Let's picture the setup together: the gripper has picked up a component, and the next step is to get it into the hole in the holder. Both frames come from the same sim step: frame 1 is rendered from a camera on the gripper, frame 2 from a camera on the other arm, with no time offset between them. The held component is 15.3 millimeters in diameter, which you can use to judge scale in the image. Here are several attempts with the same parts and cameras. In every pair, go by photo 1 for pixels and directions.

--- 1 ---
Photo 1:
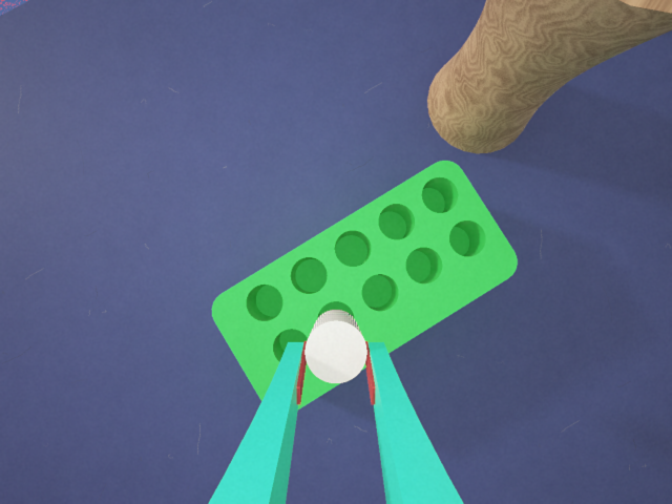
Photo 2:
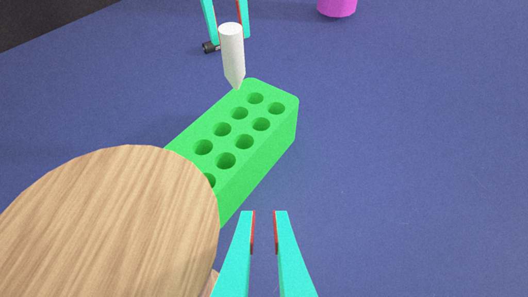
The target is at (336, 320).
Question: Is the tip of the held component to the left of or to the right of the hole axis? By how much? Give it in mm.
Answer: 0.0 mm
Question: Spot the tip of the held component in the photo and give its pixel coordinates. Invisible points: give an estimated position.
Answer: (336, 327)
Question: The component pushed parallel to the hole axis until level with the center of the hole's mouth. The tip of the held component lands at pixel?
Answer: (336, 320)
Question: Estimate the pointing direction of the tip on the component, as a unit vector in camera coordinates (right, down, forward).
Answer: [0.00, 0.06, 1.00]

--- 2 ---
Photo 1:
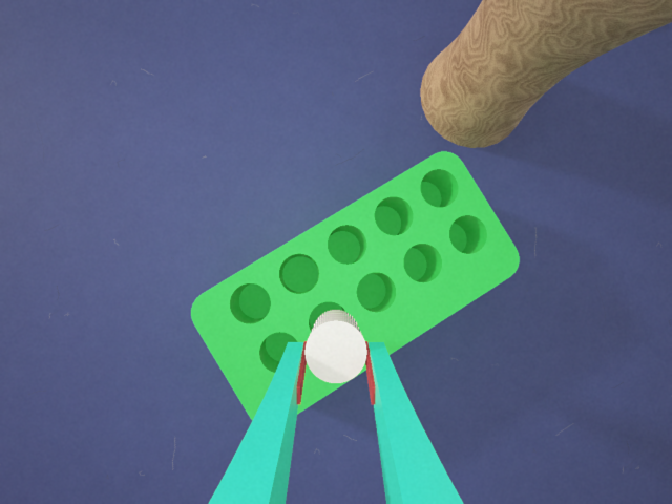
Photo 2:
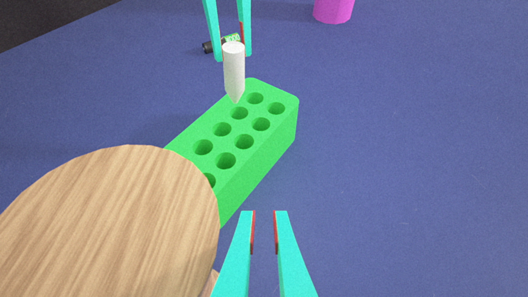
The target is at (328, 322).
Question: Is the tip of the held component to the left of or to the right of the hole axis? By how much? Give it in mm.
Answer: 2.0 mm right
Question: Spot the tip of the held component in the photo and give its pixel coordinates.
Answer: (336, 327)
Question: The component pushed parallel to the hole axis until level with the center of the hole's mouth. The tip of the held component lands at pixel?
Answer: (333, 323)
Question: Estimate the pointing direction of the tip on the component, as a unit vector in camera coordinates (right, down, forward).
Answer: [0.00, 0.06, 1.00]

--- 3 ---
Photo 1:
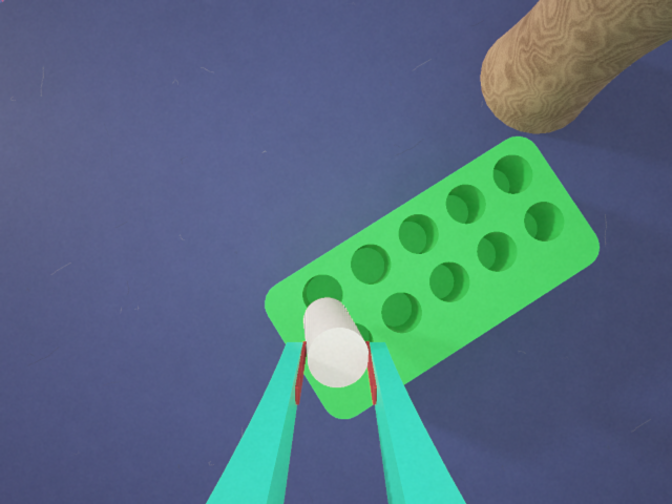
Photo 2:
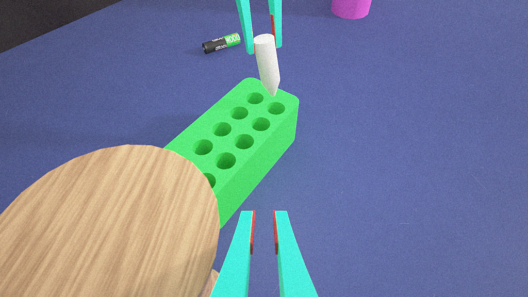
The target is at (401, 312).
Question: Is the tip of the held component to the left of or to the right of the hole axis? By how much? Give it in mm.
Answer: 30.3 mm left
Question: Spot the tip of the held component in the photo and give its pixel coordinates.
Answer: (323, 310)
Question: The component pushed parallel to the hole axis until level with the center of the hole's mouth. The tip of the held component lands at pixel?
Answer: (324, 308)
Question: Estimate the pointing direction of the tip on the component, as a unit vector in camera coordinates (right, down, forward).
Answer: [-0.11, -0.10, 0.99]
